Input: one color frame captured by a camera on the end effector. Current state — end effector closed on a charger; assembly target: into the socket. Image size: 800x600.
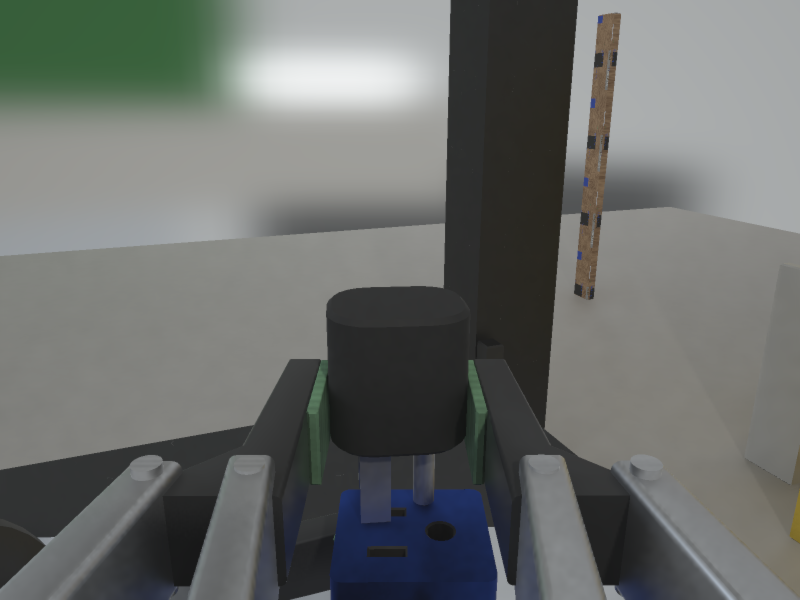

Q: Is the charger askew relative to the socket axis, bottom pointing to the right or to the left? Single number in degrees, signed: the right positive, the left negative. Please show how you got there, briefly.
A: Bottom at [397, 502]
30 mm back along its center line: [397, 378]
If it were straight, that would be at [397, 378]
The difference has a component of 0.0 px to the left
At about 4.8 px/mm, that's 0.0 / 4.8 = 0.0 mm
Its tail end leans asin(0.0 / 30) = 0° that way
Answer: 0

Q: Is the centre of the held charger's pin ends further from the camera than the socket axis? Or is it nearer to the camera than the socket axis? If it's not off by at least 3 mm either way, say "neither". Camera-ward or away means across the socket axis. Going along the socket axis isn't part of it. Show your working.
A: Bottom at [397, 502], socket at [412, 530]
Gap along the axis ≈ 0.2 mm
Pushed straight in, it lands at [397, 502]
Its miss has a component of 27.9 px further from the camera
Scale that way ≈ 2.91 px/mm
Offset = 27.9 / 2.91 = 9.6 mm
Answer: Further

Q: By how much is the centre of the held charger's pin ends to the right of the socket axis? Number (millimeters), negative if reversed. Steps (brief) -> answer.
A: Bottom at [397, 502], socket at [412, 530]
Gap along the axis ≈ 0.2 mm
Pushed straight in, it lands at [397, 502]
Its miss has a component of 15.2 px to the left
Scale that way ≈ 4.65 px/mm
Offset = 15.2 / 4.65 = 3.3 mm
Answer: -3.3

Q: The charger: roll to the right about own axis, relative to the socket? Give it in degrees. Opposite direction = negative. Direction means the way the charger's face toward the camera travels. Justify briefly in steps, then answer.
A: Across its bottom, its midline runs from [360, 504] to [433, 500]
Matched to the socket, that would run from [360, 502] to [434, 502]
So it's rolled about 5° to the right
Answer: 5
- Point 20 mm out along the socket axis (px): [413, 445]
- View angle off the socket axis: 52°
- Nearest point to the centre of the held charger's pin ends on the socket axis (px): [412, 530]
